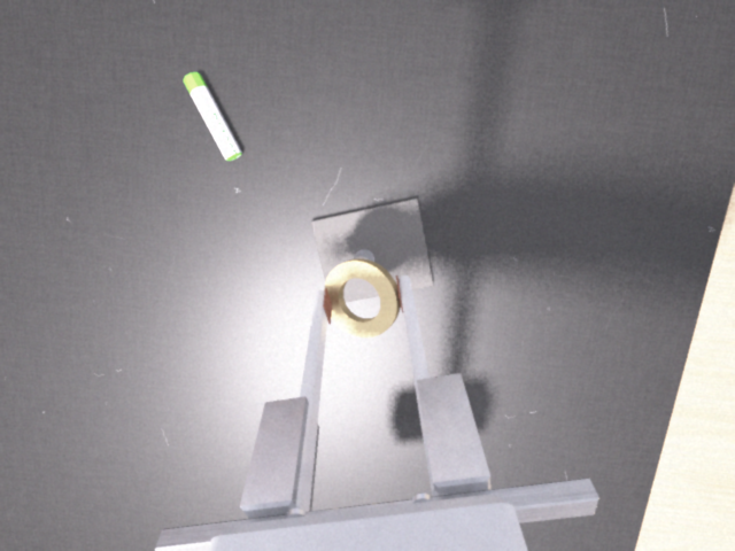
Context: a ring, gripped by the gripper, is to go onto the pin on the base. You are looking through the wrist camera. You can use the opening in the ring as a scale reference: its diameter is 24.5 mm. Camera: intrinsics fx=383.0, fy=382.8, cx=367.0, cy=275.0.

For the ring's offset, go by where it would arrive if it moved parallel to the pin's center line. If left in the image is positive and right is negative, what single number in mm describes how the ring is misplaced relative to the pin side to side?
-3.1 mm
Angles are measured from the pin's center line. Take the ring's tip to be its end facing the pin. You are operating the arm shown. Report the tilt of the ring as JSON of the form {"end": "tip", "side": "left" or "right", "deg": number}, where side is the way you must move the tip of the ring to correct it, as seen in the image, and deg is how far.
{"end": "tip", "side": "left", "deg": 21}
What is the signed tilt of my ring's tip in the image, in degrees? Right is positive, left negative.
21°
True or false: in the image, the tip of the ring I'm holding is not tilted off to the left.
True
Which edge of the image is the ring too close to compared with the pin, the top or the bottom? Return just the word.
bottom
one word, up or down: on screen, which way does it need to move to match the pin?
up
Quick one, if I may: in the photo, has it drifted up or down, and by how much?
Down, 11.6 mm
